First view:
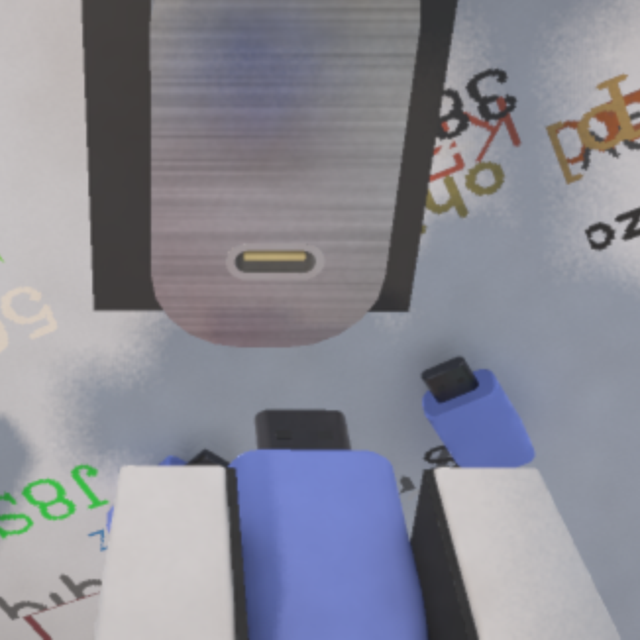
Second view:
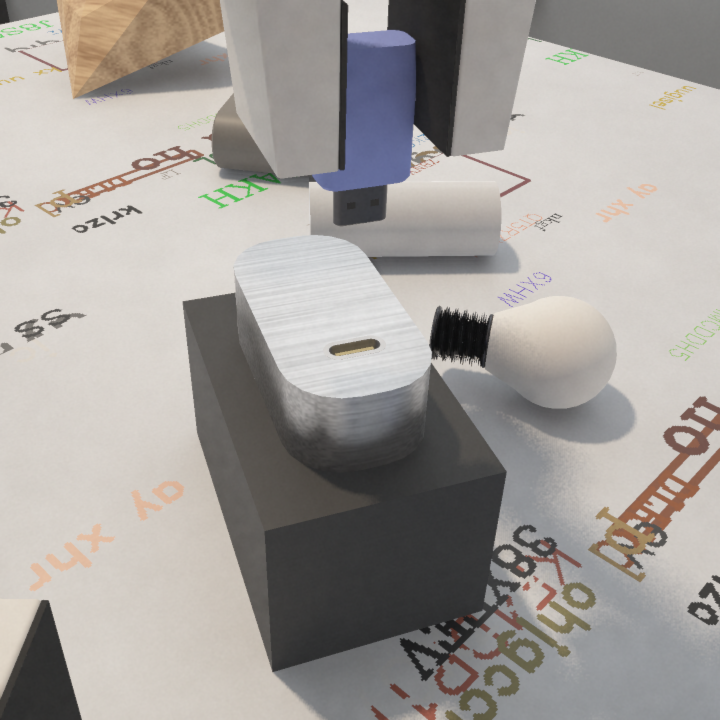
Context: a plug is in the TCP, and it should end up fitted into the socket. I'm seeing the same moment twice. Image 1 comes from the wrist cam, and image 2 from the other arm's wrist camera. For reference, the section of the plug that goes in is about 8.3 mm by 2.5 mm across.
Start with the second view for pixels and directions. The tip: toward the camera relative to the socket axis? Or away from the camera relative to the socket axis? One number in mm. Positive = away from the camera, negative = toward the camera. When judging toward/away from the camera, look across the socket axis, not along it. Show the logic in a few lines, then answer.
The second view: tip at (359, 220), socket at (354, 347)
The first view: tip at (299, 417), socket at (275, 261)
Let g be the gap along the axis, d the offset away from the second view's camera, and s the offset to the right in the second view
s ≈ 0.2 mm
In the second view it looks 19.0 mm out along the axis: 0.81 g + 0.59 d = 19.0
In the first view it looks 14.3 mm out along the axis: 0.61 g - 0.69 d + 0.4 s = 14.3
Solving: g = 23.4 mm, d = 0.1 mm
Answer: 0.1
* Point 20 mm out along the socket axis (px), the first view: (293, 391)
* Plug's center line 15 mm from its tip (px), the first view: (319, 555)
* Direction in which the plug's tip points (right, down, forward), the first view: [0.01, -0.54, 0.84]
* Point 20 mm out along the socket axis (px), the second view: (357, 241)
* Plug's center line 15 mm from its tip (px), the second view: (362, 124)
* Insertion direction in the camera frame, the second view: [-0.03, 0.80, 0.60]
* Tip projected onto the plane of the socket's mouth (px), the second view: (355, 347)
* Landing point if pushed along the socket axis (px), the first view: (277, 261)
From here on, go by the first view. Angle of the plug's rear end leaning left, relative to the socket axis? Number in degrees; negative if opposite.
0
